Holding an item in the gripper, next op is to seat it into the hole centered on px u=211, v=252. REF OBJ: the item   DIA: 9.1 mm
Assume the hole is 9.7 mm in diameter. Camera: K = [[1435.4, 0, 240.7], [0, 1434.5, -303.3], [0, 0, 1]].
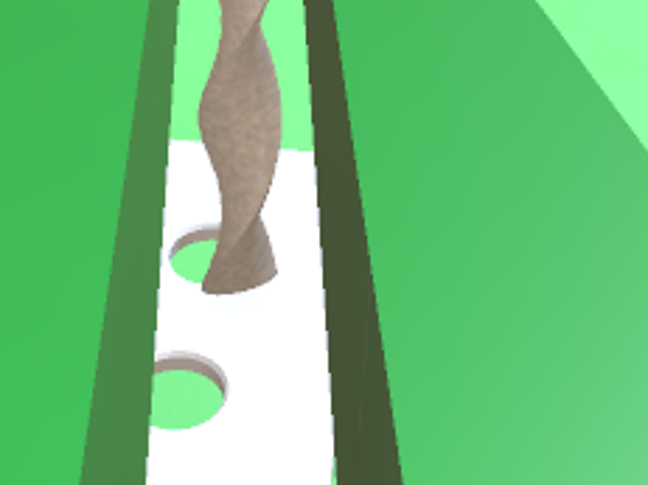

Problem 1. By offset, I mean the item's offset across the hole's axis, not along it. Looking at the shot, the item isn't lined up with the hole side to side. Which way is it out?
Right
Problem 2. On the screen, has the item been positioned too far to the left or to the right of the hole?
It has been positioned too far to the right.
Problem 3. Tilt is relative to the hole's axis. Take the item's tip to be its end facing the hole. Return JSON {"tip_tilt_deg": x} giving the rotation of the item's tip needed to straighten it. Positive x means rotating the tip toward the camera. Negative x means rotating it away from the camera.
{"tip_tilt_deg": -2}
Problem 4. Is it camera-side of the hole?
Yes.
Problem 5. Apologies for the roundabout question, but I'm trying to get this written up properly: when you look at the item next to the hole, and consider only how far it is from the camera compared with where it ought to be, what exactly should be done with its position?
Move it farther from the camera
